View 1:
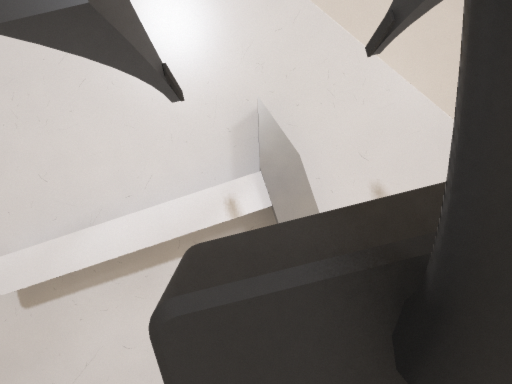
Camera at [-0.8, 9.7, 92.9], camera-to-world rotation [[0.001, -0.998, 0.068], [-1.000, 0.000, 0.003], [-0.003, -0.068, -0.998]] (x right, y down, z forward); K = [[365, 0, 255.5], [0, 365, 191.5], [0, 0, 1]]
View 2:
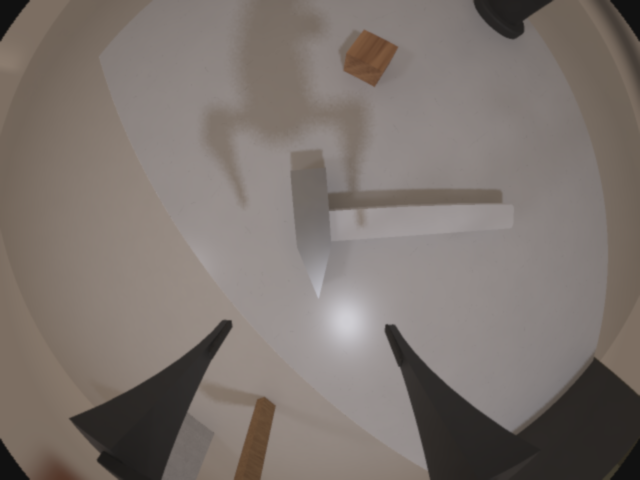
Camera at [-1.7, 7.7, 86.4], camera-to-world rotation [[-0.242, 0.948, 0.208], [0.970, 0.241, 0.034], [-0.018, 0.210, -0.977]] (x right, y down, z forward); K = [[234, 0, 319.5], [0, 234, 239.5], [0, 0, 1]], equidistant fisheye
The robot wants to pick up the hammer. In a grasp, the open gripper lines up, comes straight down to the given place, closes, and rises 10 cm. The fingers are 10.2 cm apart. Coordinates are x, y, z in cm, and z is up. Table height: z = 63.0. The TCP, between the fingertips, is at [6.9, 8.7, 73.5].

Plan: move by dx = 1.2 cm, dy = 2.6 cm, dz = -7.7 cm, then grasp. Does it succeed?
No

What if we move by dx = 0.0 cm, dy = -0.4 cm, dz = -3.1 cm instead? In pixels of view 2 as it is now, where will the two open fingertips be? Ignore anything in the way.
[240, 301] and [370, 304]

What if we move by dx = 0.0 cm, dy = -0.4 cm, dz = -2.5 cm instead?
[237, 305] and [371, 308]
